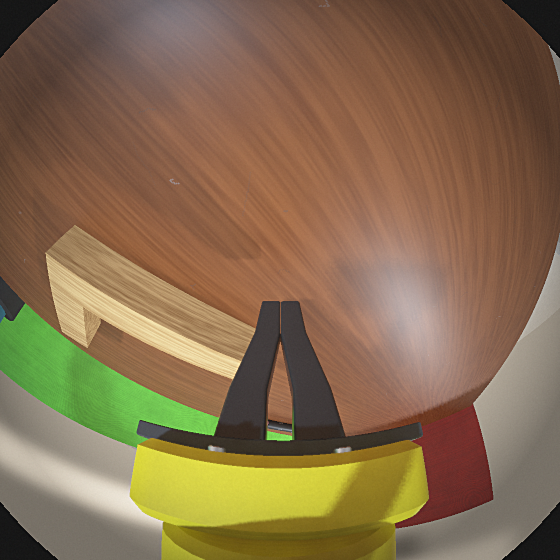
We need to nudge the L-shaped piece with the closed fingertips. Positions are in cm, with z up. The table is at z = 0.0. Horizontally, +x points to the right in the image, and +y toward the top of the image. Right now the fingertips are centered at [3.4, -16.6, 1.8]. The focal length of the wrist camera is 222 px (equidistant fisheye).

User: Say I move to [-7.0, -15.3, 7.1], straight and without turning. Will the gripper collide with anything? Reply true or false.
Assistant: false

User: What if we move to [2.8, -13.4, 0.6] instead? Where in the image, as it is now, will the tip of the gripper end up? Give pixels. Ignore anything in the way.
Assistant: [266, 238]
